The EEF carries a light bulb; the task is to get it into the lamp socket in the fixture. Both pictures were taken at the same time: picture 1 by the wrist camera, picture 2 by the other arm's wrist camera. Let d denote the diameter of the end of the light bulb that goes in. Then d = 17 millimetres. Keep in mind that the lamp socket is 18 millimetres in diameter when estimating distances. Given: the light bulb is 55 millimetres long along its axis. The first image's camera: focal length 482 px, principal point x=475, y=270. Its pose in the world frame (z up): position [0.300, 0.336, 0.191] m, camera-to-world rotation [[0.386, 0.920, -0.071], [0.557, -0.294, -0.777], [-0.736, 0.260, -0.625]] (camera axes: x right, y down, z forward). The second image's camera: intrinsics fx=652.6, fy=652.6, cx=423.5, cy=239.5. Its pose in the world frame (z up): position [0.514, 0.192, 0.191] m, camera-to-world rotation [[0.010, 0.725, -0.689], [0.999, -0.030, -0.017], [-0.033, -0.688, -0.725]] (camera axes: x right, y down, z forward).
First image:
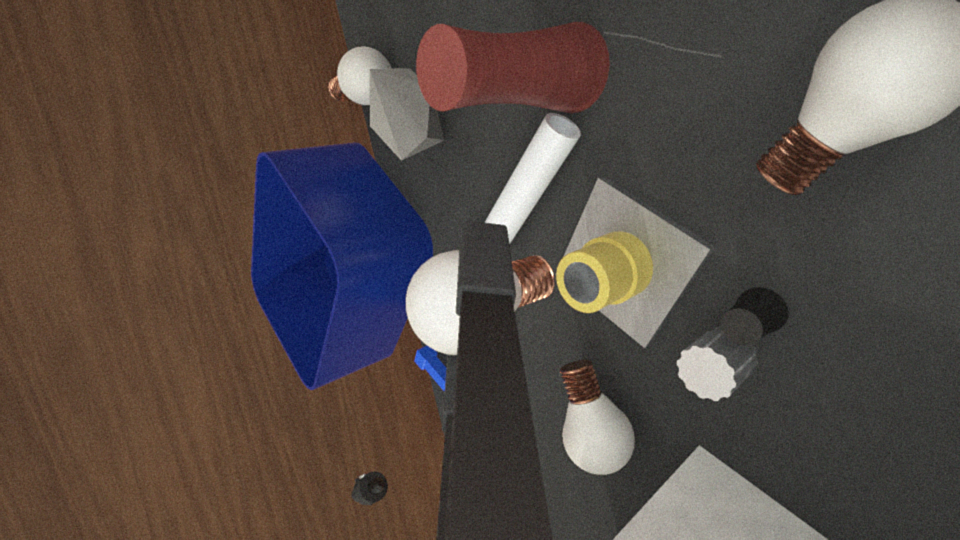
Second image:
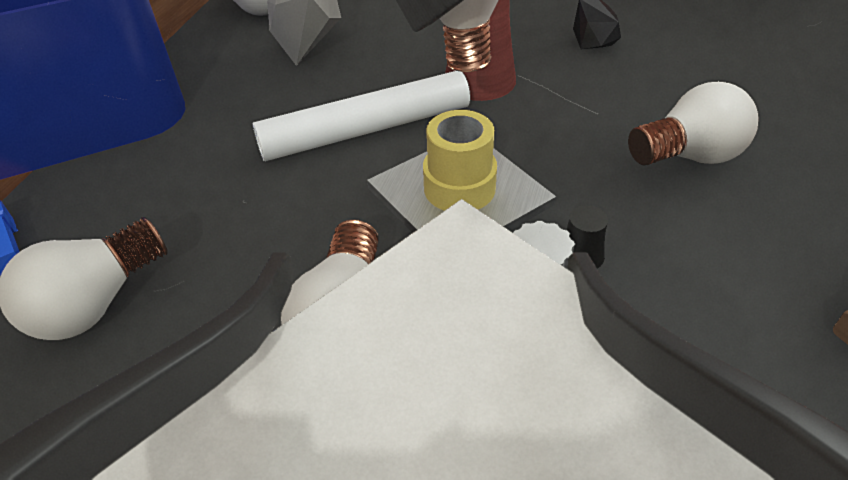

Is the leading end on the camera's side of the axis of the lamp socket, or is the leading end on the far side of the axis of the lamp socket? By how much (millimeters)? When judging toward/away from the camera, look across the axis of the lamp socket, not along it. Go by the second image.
9.1 mm to the far side
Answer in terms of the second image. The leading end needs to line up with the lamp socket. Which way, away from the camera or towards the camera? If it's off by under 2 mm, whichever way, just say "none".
towards
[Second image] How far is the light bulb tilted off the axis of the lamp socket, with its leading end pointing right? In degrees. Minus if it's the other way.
+4.5
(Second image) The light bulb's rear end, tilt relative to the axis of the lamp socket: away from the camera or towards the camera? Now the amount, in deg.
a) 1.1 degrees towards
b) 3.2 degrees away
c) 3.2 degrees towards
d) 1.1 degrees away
b
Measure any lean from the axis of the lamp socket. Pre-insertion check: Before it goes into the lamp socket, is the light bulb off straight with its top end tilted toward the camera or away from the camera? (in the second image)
Its top end is tilted 3.2° away from the camera.
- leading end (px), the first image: x=539, y=276
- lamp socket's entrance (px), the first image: x=581, y=282
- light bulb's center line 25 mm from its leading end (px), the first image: x=488, y=292
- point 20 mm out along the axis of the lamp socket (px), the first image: x=550, y=297
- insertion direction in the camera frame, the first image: [0.74, -0.26, 0.63]
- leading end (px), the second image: x=468, y=61
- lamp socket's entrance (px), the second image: x=460, y=129
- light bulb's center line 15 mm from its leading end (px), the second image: x=466, y=23
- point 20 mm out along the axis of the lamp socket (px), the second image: x=460, y=84
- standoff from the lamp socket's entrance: 24.1 mm
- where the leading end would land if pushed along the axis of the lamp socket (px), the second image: x=467, y=115
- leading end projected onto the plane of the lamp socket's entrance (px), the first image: x=578, y=260
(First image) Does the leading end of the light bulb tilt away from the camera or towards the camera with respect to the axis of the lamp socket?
towards
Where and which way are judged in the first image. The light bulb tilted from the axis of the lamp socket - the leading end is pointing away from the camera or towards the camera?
towards
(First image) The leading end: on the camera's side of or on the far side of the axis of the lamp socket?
camera's side
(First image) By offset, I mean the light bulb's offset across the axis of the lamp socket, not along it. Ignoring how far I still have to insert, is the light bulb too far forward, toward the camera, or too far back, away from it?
It's too far forward.
